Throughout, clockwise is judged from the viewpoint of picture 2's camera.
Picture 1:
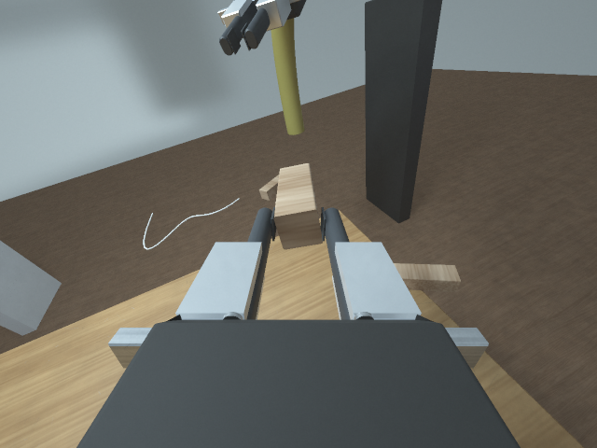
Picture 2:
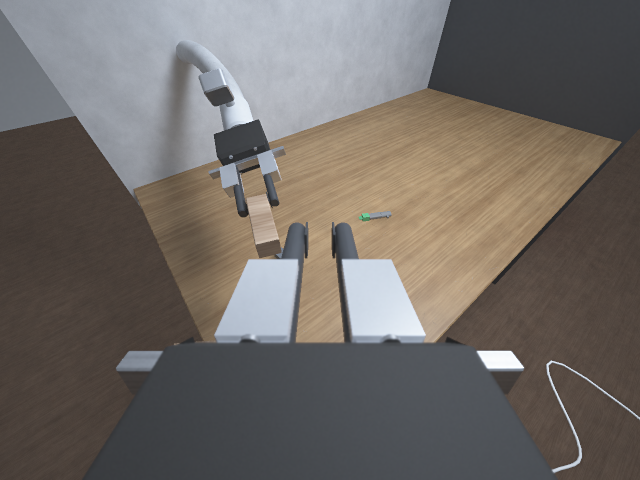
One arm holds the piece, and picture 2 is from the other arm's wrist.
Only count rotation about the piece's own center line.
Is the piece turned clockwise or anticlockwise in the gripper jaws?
Clockwise

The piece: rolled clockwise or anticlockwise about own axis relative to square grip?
Clockwise
